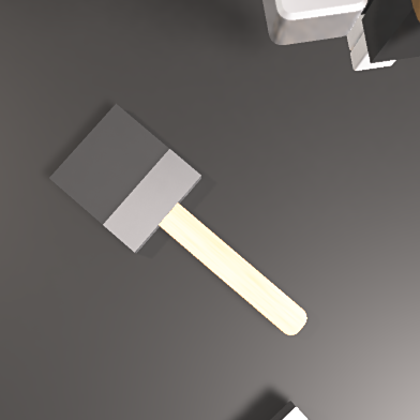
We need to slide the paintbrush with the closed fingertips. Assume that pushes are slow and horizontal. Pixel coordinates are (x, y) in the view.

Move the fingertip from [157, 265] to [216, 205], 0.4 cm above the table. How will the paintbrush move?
It slides, and turns counterclockwise by about 30° (seen from above).
